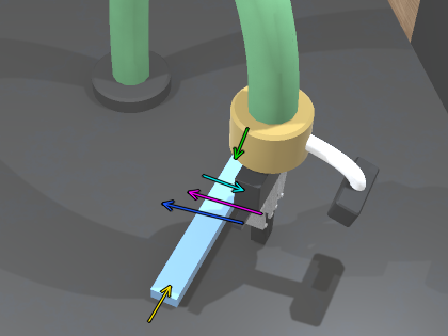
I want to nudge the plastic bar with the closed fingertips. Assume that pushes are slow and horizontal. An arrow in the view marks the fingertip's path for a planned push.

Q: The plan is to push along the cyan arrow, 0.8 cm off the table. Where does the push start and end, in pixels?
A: From (203, 175) to (242, 190)

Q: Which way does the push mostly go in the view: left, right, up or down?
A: right

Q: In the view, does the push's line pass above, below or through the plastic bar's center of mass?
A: Above it

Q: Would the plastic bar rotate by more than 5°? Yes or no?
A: Yes
